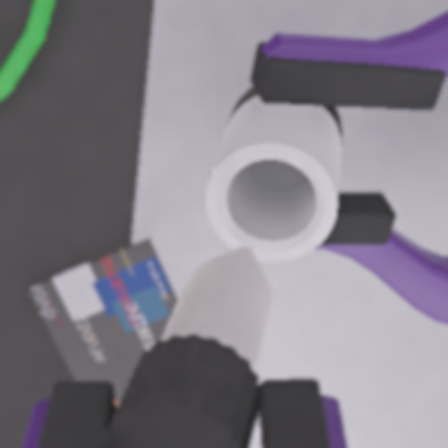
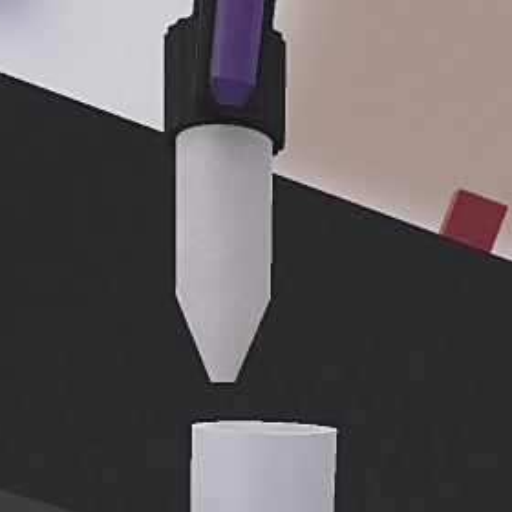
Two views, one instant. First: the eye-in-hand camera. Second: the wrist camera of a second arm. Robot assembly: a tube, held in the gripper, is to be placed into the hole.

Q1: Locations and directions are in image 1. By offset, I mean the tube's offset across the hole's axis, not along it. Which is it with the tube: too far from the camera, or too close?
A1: Too far from the camera, 6 mm.
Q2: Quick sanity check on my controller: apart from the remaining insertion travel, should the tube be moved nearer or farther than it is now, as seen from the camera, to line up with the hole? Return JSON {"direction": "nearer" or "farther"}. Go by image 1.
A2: {"direction": "nearer"}
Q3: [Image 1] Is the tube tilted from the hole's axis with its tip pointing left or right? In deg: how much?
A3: 4° right
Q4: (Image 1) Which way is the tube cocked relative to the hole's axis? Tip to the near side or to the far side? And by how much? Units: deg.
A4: 1° to the near side
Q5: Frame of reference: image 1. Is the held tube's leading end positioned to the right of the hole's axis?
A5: no
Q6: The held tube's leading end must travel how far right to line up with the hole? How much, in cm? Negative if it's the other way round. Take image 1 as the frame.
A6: 0.2
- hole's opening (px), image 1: (270, 205)
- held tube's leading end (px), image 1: (244, 255)
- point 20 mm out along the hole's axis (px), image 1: (256, 278)
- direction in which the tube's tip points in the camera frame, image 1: [0.19, -0.60, 0.78]
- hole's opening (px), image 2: (264, 427)
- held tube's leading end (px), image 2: (222, 381)
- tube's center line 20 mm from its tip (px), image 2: (224, 227)
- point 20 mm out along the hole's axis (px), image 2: (269, 270)
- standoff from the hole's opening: 0.6 cm
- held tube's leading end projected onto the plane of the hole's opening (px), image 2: (221, 424)
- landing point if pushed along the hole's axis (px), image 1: (248, 235)
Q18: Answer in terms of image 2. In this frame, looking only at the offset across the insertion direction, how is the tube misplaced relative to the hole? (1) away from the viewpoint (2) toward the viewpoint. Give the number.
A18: 1
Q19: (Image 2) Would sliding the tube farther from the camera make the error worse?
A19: Yes
